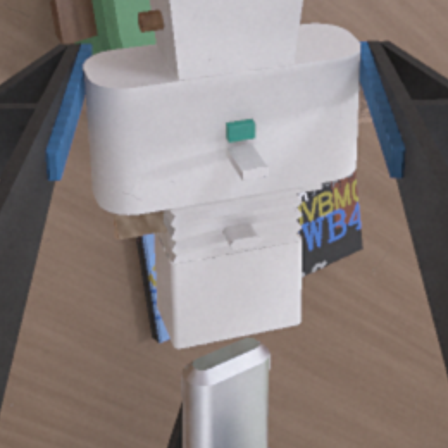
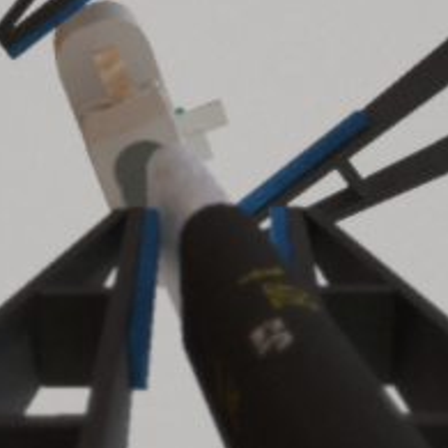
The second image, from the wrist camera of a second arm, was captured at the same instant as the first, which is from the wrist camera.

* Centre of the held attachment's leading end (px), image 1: (228, 315)
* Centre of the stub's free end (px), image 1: (226, 353)
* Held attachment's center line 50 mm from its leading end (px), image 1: (223, 18)
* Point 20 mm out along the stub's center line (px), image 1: (226, 242)
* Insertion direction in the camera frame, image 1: [0.01, 0.93, 0.36]
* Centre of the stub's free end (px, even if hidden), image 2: (173, 204)
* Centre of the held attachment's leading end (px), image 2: (157, 204)
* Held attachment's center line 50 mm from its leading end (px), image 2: (128, 119)
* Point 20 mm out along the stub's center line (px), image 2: (154, 170)
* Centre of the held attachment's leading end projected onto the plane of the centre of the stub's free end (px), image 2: (163, 215)
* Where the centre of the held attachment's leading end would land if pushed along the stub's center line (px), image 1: (227, 346)
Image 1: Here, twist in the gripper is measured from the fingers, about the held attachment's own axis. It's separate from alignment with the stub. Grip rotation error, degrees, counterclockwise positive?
+17°
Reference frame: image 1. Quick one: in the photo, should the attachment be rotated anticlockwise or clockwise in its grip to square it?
It should be rotated clockwise in its grip.
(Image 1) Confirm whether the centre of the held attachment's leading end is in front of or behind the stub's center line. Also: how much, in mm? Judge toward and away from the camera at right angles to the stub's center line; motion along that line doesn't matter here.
Behind, 1.8 mm
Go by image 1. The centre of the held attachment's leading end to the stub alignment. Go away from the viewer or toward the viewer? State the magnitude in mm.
Toward, 1.8 mm
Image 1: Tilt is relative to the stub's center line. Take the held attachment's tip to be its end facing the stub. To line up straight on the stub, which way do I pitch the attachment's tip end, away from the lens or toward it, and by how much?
Toward the lens, 2°
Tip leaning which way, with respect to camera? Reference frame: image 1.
Away from the camera.
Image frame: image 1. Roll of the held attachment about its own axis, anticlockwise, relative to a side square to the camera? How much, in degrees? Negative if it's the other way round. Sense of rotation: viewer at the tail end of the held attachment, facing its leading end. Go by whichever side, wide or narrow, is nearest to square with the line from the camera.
17
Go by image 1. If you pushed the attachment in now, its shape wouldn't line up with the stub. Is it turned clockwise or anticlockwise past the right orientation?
It's turned clockwise past it.
